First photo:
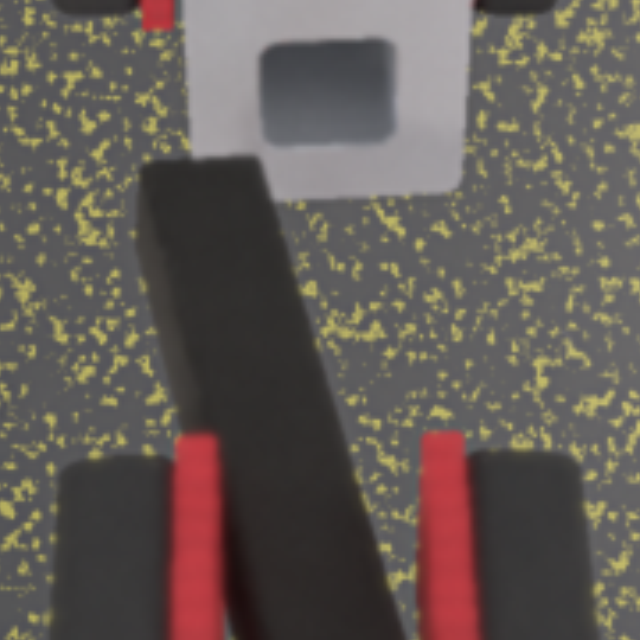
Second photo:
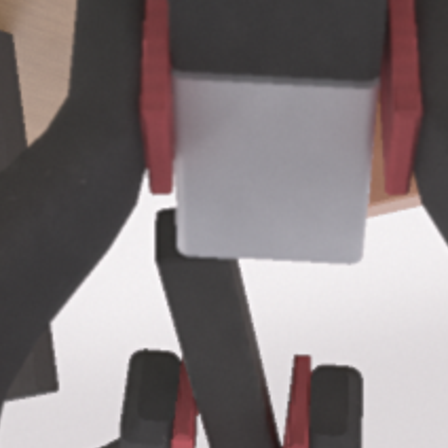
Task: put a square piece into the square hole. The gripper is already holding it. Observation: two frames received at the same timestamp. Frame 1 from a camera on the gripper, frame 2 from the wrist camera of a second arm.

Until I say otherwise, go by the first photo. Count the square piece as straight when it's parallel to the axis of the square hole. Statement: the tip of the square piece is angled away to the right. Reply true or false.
false
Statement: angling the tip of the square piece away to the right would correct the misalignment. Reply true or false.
true
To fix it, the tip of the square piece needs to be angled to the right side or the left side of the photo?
It needs to be angled to the right side.
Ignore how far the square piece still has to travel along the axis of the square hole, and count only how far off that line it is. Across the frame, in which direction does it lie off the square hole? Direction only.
left
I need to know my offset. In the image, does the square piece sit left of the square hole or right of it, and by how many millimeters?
Left of it, 9 mm
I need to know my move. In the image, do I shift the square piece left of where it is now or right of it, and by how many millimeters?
Right of it, 9 mm
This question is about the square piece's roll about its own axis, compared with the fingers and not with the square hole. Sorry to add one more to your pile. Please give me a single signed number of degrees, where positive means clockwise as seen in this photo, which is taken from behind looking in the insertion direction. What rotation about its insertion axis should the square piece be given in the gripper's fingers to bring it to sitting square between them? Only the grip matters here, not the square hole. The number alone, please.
-6
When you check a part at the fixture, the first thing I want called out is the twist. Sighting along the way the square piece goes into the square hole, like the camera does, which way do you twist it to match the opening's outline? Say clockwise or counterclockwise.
counterclockwise
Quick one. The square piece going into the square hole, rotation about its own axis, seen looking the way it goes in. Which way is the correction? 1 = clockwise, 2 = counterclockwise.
2
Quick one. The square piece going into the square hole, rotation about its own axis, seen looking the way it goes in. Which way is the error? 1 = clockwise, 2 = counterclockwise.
1
